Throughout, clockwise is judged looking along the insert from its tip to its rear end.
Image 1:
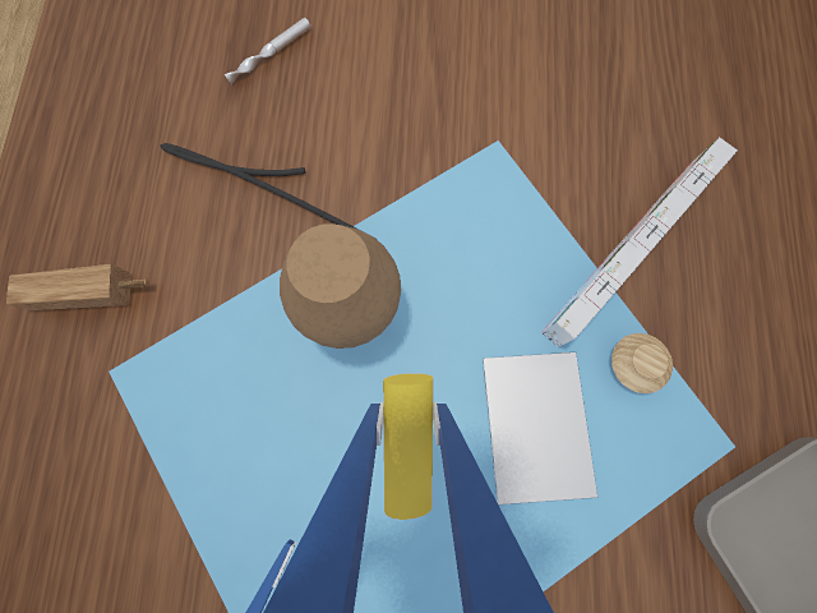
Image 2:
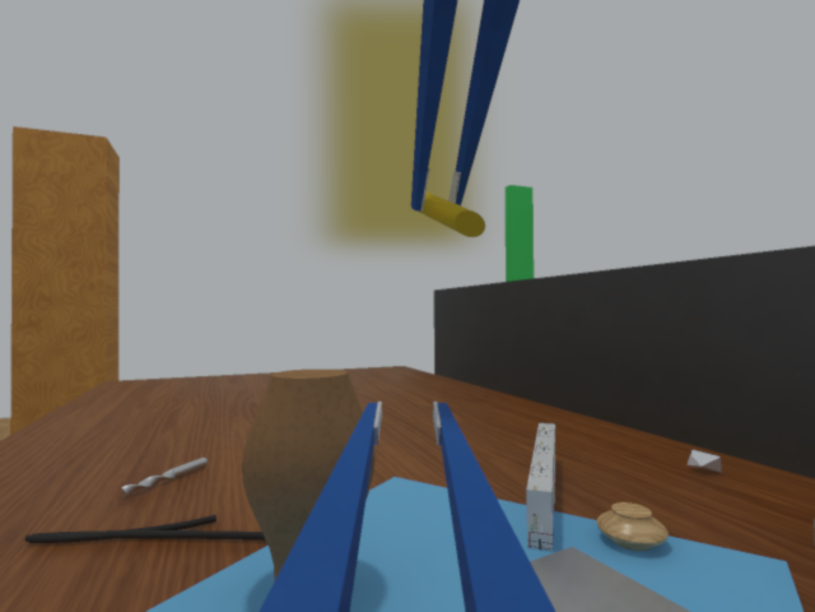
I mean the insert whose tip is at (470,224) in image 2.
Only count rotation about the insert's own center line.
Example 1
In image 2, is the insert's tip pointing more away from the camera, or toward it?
toward
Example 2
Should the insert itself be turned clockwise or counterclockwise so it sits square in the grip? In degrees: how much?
counterclockwise, 16.1°
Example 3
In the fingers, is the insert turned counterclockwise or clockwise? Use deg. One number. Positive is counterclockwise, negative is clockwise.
-16.1
